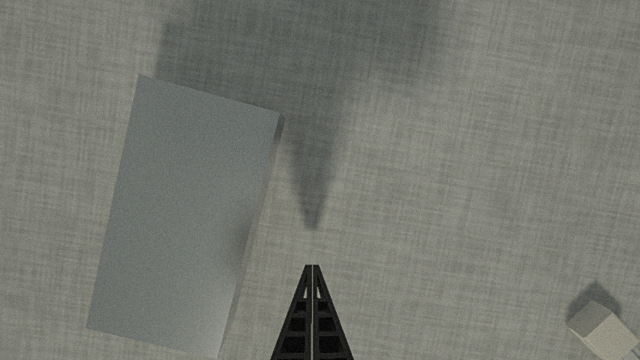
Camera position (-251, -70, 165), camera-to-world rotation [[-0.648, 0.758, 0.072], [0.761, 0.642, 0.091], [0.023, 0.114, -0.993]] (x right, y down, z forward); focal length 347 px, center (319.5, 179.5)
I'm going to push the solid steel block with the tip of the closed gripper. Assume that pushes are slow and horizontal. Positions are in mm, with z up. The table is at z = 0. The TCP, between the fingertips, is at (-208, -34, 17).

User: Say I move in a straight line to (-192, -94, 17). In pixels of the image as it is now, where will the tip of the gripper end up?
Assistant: (178, 209)

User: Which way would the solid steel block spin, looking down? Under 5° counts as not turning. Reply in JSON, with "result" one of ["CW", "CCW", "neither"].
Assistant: {"result": "neither"}

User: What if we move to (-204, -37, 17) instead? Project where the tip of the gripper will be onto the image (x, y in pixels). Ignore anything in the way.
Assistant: (300, 271)

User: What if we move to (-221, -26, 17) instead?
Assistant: (342, 258)

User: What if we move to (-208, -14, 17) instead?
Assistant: (345, 296)

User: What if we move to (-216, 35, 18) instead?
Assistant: (437, 350)

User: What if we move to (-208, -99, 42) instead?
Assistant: (169, 179)
